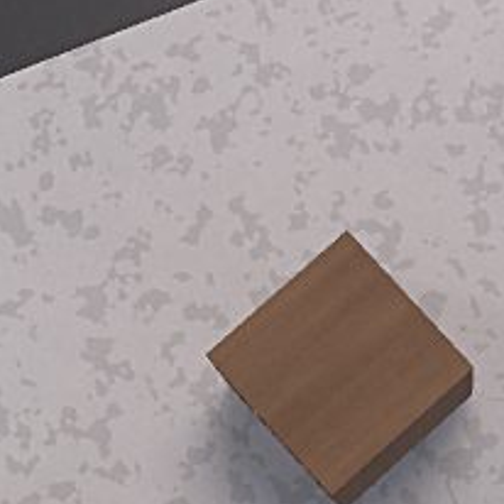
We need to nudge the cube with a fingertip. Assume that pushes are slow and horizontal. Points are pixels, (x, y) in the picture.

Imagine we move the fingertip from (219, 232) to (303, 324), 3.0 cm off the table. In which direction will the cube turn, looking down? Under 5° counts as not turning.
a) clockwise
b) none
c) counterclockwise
b
